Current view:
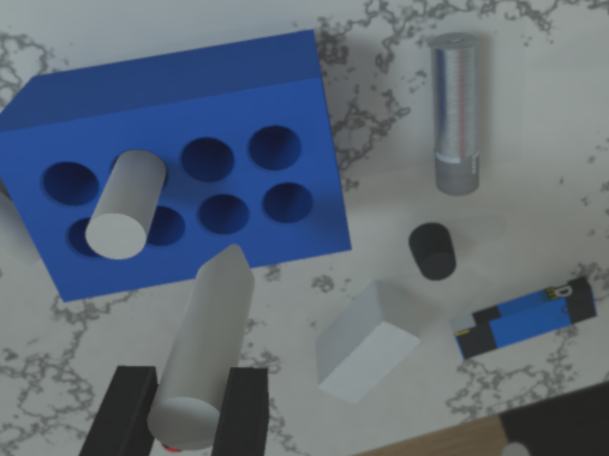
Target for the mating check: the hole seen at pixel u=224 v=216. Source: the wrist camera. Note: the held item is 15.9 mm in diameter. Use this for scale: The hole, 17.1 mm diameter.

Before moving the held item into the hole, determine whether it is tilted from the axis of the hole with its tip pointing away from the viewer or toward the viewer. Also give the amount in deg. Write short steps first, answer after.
Tip at [234, 249]
50 mm back along its center line: [196, 387]
If it were straight, that would be at [220, 393]
The difference has a component of 4.7 px toward the viewer
At about 3.12 px/mm, that's 4.7 / 3.12 = 1.5 mm
Its back end leans asin(1.5 / 50) = 2° that way, so its tip points away from the viewer
Answer: away, 2°
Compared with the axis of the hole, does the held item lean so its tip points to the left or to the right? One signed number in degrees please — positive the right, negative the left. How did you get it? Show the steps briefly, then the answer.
Tip at [234, 249]
50 mm back along its center line: [196, 387]
If it were straight, that would be at [220, 393]
The difference has a component of 24.6 px to the left
At about 4.62 px/mm, that's 24.6 / 4.62 = 5.3 mm
Its back end leans asin(5.3 / 50) = 6° that way, so its tip points to the right
Answer: 6
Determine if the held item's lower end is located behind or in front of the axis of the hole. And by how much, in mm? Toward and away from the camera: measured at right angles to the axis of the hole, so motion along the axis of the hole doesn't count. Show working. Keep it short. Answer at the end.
Tip at [234, 249], hole at [224, 216]
Gap along the axis ≈ 30.4 mm
Pushed straight in, it lands at [240, 192]
Its miss has a component of 25.6 px toward the viewer
Scale that way ≈ 2.43 px/mm
Offset = 25.6 / 2.43 = 10.5 mm
Answer: in front, 10.5 mm
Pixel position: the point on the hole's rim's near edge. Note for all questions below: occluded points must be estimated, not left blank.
[226, 195]
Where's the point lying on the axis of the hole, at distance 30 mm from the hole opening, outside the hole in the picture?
[216, 275]
